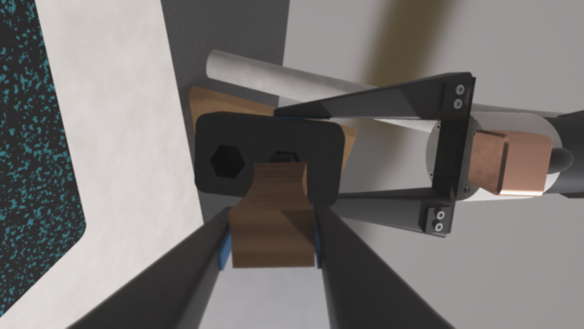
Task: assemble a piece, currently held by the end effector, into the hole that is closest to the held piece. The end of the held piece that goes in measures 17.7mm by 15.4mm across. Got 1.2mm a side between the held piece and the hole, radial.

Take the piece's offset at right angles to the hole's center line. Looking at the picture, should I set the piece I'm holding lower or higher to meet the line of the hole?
lower
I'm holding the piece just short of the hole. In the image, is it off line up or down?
up
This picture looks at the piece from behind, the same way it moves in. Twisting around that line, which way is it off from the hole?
Counterclockwise.
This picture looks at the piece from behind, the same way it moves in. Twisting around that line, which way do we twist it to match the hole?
Clockwise.
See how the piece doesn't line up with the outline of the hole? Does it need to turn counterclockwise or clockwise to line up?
clockwise
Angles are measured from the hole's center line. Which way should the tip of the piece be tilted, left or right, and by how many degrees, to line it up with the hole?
Right, 6 degrees
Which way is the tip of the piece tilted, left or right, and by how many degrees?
Left, 6 degrees
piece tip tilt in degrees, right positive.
-6
